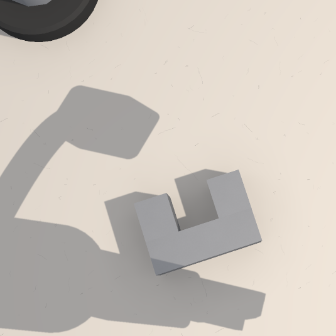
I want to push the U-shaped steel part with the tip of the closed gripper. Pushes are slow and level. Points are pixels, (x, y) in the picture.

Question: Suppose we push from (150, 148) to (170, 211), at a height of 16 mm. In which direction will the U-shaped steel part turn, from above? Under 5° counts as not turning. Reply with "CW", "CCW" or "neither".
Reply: CCW
